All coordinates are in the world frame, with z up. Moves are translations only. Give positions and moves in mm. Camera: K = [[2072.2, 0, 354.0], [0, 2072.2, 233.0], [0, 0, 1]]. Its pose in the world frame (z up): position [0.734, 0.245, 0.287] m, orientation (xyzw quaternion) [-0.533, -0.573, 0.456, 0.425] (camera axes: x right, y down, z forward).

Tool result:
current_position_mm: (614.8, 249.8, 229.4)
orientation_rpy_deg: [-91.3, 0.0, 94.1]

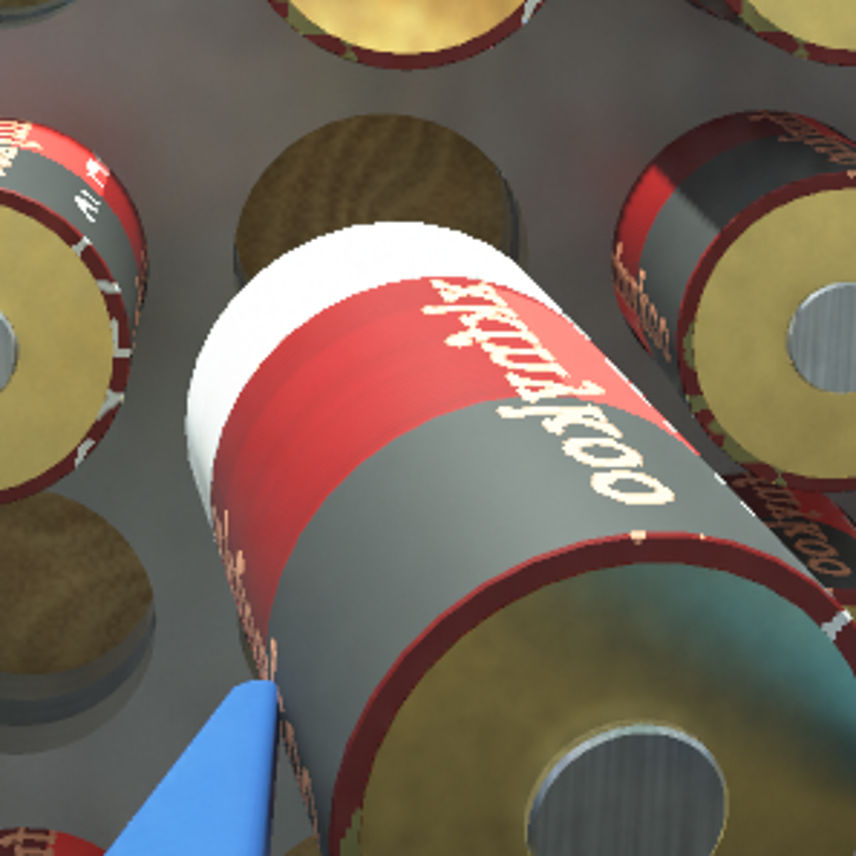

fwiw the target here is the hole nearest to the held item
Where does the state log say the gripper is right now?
(614.8, 249.8, 229.4)

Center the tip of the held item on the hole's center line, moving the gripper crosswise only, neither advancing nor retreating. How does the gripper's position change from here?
(-0.6, 4.3, -2.8)
